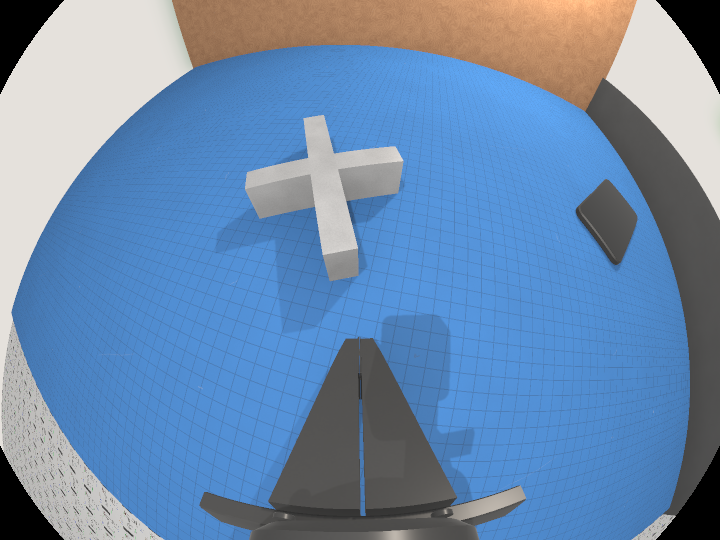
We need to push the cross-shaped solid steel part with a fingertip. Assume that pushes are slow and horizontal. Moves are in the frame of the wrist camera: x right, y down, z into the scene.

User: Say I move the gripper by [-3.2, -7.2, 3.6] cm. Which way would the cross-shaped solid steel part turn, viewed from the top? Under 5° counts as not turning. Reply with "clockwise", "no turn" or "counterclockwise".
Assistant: clockwise

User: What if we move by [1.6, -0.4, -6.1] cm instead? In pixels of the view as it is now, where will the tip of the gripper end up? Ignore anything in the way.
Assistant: [411, 399]

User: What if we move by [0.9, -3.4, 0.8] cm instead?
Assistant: [375, 286]

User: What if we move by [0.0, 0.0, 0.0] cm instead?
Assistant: [359, 350]

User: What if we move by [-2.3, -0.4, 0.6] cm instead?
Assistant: [317, 340]
